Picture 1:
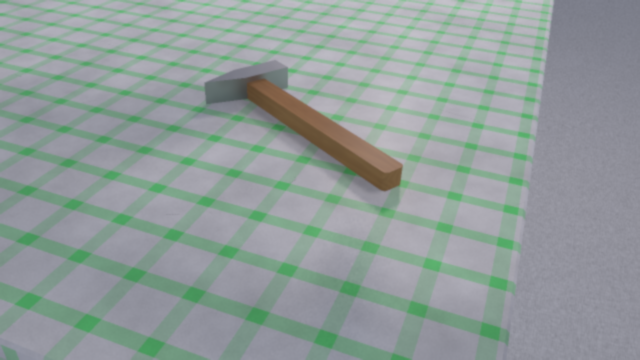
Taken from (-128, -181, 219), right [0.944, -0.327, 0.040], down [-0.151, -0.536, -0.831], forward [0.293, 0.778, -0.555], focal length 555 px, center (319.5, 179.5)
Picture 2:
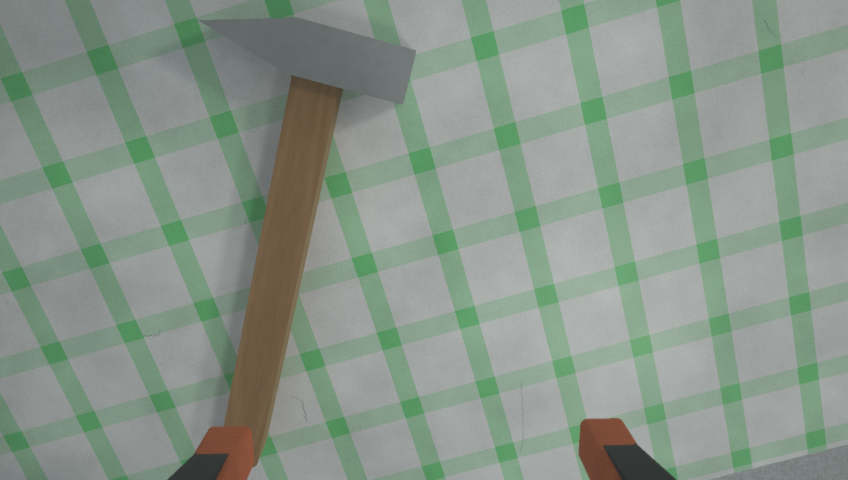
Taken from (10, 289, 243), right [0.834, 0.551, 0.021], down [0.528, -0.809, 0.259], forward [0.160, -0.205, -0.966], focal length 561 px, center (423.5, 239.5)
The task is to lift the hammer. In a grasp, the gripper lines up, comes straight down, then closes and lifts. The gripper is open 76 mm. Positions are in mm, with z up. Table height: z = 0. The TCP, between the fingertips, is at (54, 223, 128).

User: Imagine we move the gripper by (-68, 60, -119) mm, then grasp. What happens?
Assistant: It's held firmly, and lifts cleanly.

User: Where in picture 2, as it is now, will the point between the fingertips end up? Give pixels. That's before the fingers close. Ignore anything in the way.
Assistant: (352, 68)

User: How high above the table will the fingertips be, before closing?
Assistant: 10 mm

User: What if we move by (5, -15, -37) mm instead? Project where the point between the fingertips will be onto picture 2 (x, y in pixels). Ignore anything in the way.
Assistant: (402, 412)

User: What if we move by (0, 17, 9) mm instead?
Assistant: (461, 409)
